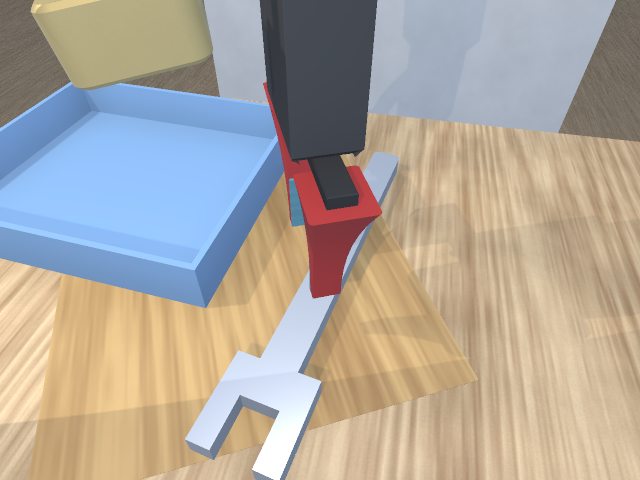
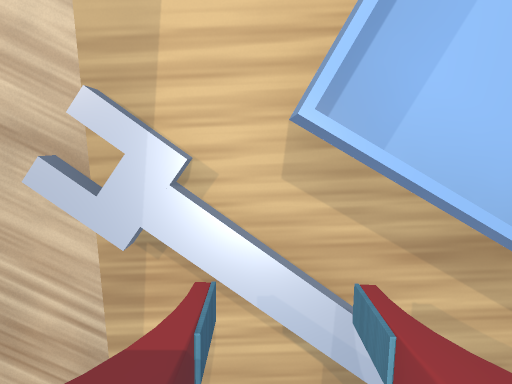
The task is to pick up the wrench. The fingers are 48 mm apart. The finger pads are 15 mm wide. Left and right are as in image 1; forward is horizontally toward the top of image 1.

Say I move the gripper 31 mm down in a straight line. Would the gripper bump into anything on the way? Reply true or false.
true
